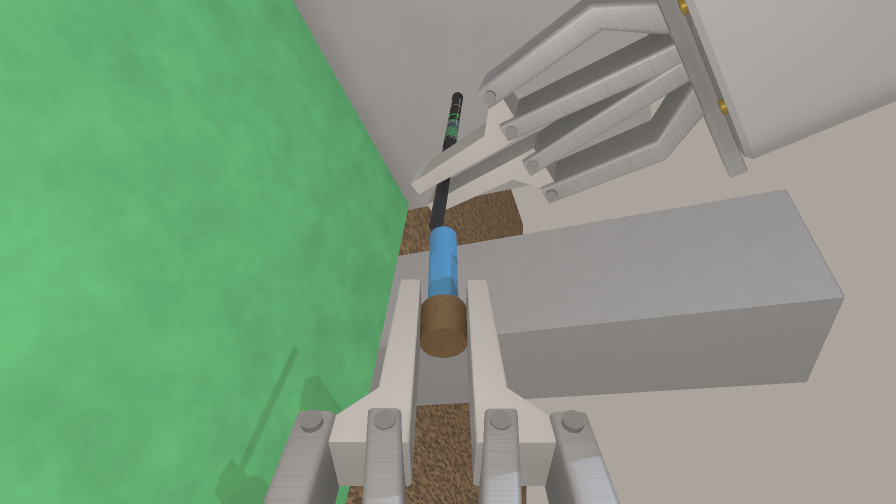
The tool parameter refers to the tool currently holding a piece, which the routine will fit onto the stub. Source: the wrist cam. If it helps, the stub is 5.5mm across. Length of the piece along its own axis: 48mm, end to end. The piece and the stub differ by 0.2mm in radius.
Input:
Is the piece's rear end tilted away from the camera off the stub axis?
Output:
yes
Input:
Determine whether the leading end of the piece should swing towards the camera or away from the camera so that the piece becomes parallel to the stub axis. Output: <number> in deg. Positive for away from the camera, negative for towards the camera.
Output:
5.5
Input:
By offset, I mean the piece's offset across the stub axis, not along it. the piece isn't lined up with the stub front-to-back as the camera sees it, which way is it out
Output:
forward, toward the camera
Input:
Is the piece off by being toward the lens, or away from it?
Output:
Toward the lens, 2 mm.
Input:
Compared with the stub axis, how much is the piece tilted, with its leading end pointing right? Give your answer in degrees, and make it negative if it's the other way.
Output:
-5.3
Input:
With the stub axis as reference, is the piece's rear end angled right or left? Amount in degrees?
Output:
5.3° right
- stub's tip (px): (436,226)
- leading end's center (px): (443,236)
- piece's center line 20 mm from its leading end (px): (443,275)
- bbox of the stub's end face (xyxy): [428, 220, 443, 232]
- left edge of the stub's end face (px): (428,225)
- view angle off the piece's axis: 39.6°
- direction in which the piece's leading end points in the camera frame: [-0.01, -0.68, 0.74]
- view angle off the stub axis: 32.7°
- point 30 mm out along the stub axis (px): (427,275)
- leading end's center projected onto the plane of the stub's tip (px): (445,223)
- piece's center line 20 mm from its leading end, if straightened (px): (438,270)
